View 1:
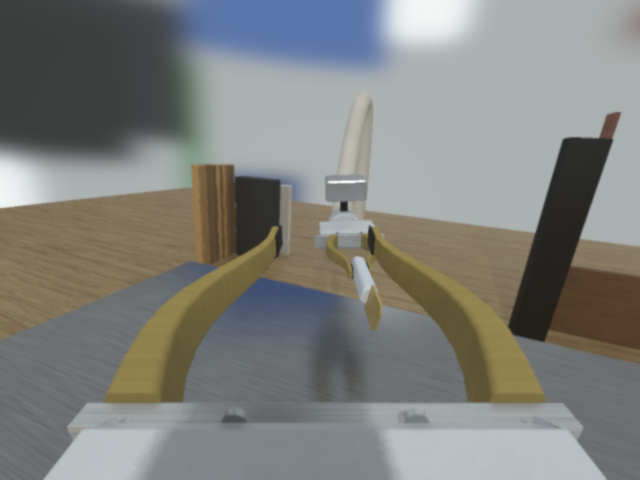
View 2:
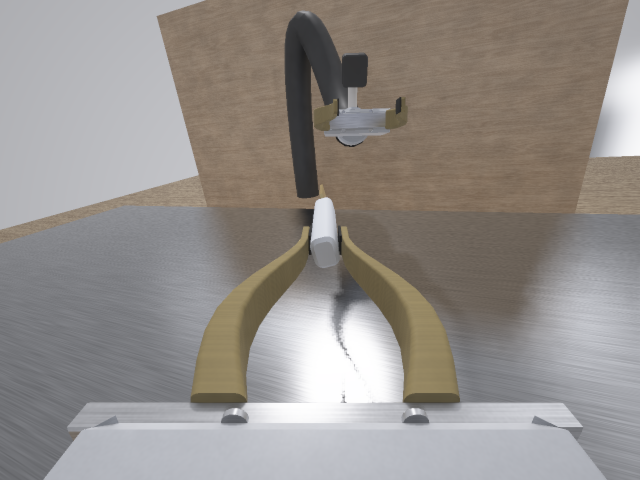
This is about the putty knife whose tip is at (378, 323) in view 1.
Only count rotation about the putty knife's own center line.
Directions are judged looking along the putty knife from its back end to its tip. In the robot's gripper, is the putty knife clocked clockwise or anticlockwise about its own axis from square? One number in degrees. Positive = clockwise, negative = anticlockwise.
-16

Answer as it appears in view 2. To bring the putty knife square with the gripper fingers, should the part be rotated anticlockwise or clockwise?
clockwise

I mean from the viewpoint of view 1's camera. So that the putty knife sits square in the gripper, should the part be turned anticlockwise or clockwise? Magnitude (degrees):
anticlockwise, 16°
